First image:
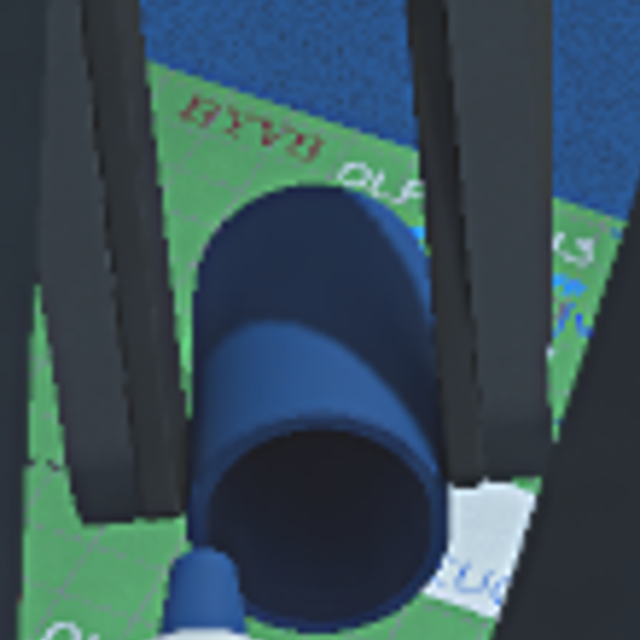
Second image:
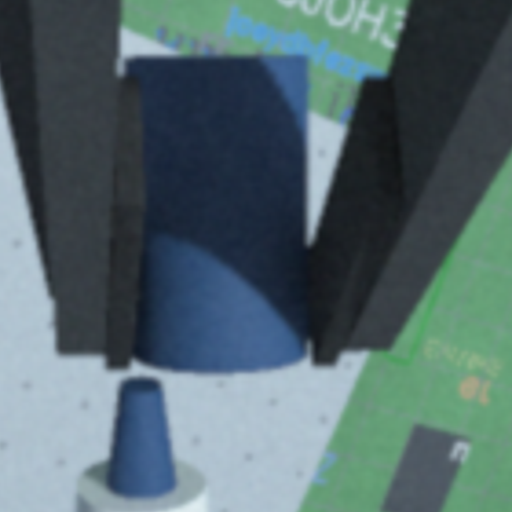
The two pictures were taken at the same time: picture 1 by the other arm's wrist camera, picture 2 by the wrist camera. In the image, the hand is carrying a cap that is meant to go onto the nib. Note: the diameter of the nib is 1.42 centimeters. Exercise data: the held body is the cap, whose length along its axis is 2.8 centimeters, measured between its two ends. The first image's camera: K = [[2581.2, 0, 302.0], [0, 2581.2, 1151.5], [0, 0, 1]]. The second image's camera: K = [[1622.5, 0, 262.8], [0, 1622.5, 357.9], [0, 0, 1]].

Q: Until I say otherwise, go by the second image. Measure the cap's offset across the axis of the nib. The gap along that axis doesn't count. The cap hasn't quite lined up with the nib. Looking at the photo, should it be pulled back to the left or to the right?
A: It should be pulled back to the left.

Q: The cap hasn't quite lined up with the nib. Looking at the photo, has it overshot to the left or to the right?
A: It has overshot to the right.

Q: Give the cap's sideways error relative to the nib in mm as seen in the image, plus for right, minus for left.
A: +7.6 mm

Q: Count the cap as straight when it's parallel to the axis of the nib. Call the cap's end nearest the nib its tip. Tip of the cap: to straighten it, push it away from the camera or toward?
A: Away

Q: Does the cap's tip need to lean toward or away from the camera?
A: It needs to lean away from the camera.
